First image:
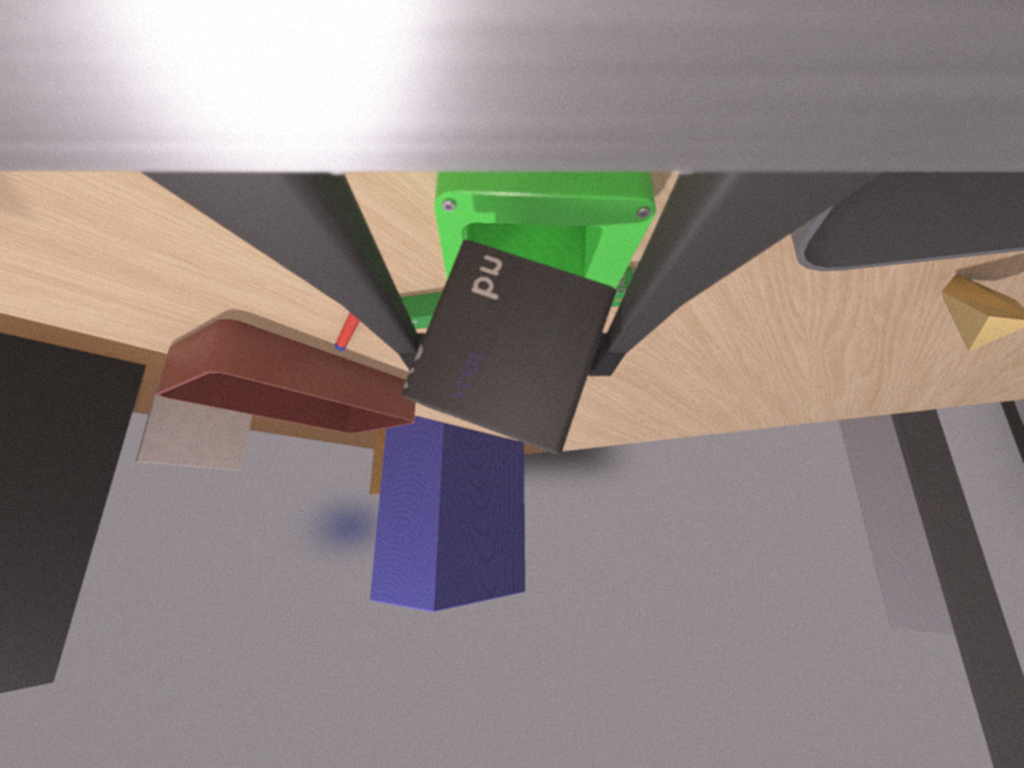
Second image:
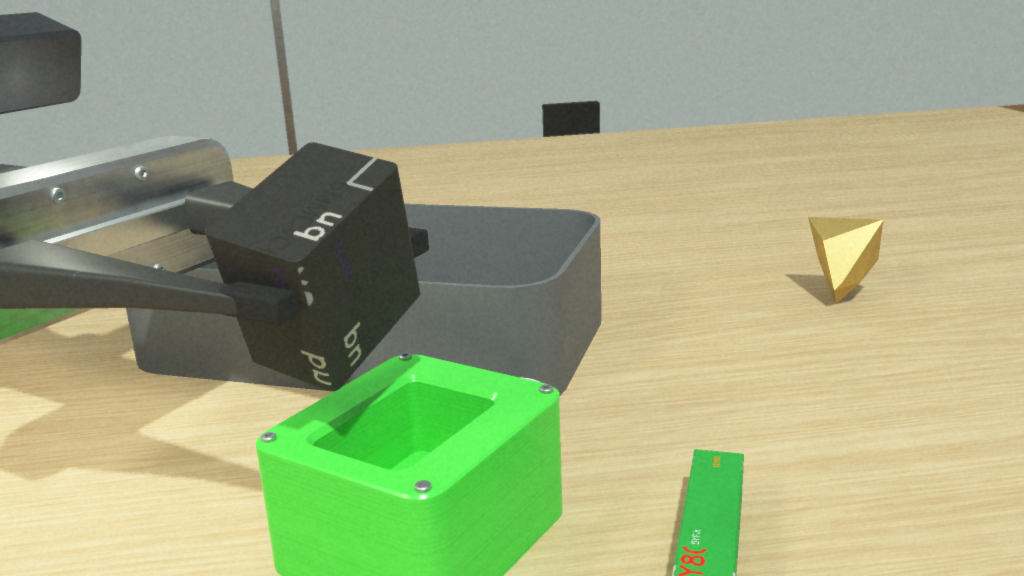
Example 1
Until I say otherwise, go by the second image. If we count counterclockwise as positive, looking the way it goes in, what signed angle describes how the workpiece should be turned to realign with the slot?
-3°
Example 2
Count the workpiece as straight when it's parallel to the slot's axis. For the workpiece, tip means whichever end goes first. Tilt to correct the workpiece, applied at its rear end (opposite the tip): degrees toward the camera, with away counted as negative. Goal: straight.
-21°
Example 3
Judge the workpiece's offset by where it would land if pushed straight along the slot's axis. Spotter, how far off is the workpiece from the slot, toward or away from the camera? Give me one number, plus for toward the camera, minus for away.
-16 mm
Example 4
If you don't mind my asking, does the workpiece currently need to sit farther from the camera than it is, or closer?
closer
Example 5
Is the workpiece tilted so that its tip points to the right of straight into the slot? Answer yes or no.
yes
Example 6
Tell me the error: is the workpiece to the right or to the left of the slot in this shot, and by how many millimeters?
To the left, 18 millimeters
